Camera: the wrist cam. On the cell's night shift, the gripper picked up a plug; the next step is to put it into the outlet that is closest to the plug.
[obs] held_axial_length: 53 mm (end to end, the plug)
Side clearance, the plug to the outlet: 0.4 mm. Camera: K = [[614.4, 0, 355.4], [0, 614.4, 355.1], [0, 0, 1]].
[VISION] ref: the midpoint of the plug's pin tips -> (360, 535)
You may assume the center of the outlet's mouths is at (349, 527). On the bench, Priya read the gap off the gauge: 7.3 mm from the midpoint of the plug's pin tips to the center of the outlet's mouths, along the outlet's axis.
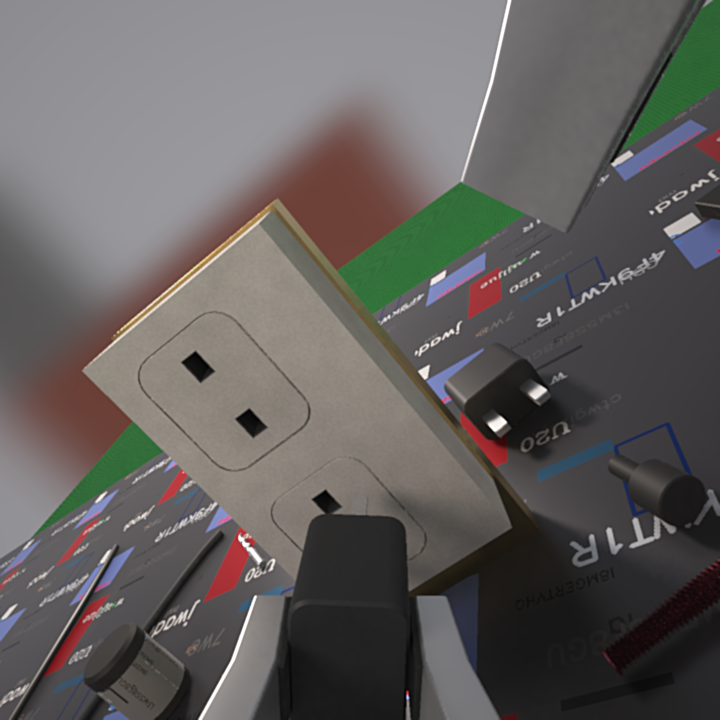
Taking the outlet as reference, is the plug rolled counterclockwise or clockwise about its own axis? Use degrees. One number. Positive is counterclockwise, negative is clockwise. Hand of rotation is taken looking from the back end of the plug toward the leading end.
-39
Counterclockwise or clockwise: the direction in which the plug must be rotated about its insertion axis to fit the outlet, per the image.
counterclockwise
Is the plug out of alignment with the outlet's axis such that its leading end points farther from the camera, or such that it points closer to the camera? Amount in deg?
Farther, 4°
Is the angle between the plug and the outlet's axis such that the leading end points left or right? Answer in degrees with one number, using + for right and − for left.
3
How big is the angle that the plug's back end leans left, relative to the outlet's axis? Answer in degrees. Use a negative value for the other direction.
3
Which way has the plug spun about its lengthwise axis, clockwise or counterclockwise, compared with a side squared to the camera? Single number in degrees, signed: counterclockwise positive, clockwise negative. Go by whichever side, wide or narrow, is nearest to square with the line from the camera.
4
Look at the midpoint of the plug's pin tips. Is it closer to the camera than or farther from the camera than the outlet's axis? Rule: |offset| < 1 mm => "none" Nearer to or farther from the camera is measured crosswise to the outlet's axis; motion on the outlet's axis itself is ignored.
Closer
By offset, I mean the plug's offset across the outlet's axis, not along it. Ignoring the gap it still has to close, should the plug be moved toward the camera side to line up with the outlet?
No
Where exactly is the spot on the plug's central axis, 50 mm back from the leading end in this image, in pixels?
(348, 667)
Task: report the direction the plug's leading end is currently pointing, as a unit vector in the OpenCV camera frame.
[0.05, -0.28, 0.96]
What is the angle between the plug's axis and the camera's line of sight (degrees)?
33°
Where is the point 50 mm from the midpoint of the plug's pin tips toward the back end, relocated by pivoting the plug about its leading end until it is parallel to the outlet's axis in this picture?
(362, 679)
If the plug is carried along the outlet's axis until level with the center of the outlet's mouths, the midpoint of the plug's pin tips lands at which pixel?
(359, 521)
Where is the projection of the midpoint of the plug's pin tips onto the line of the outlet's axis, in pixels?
(349, 542)
